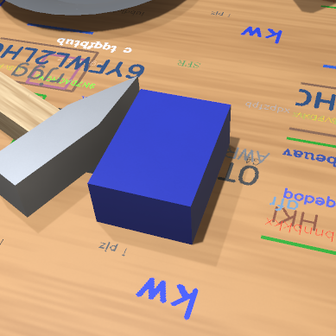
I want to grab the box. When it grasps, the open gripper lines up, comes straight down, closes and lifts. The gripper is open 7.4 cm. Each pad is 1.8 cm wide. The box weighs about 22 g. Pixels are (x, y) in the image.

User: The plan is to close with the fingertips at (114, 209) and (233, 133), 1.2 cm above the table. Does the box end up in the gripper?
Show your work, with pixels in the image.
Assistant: Way in: a finger hits the box at (225, 104).
Answer: No.
